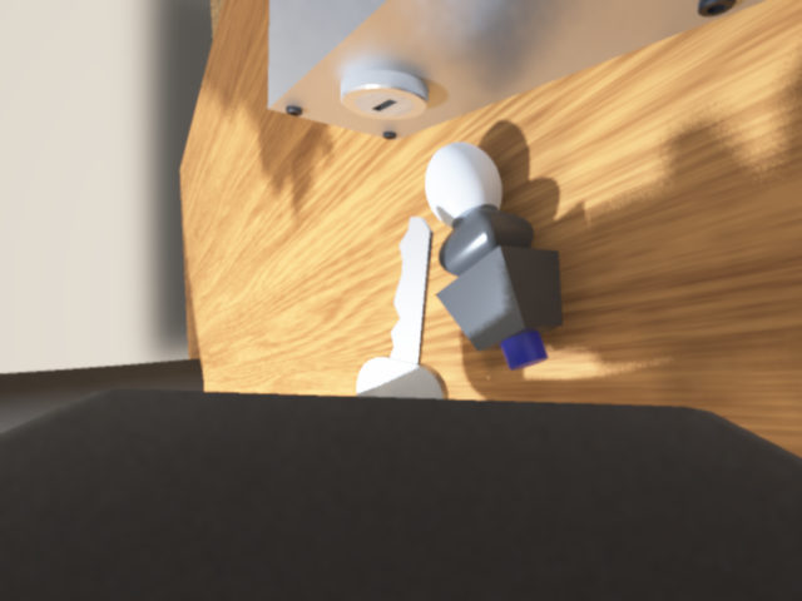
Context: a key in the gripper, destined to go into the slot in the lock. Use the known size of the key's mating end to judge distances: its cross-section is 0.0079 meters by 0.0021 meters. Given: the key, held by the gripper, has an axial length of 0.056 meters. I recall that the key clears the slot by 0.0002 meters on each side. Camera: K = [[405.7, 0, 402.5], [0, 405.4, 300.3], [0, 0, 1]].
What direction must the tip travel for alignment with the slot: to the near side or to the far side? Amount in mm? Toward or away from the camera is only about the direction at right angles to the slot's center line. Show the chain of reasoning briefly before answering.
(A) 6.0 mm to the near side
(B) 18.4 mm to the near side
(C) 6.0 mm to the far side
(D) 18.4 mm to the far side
Tip at (417, 218), slot at (384, 105)
Gap along the axis ≈ 26.3 mm
Pushed straight in, it lands at (423, 97)
Its miss has a component of 10.2 px to the near side
Scale that way ≈ 1.69 px/mm
Offset = 10.2 / 1.69 = 6.0 mm
Answer: C
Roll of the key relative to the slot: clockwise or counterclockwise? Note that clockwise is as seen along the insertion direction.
clockwise
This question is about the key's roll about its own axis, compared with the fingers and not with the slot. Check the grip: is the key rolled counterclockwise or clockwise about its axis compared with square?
counterclockwise
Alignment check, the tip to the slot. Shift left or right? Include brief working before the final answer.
Tip at (417, 218), slot at (384, 105)
Gap along the axis ≈ 26.3 mm
Pushed straight in, it lands at (423, 97)
Its miss has a component of 39.0 px right
Scale that way ≈ 4.38 px/mm
Offset = 39.0 / 4.38 = 8.9 mm
Answer: left
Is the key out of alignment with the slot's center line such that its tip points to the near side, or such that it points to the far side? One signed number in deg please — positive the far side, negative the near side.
+2
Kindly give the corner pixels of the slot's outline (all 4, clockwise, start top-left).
(371, 108), (389, 98), (398, 101), (379, 111)
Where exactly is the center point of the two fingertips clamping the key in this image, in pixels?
(399, 413)
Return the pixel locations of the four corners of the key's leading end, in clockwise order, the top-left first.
(410, 217), (419, 217), (424, 218), (415, 218)
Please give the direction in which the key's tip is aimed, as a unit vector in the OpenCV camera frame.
[0.09, -0.99, -0.07]
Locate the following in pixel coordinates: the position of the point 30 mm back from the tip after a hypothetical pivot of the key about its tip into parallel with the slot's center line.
(410, 347)
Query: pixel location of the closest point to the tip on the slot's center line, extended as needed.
(379, 218)
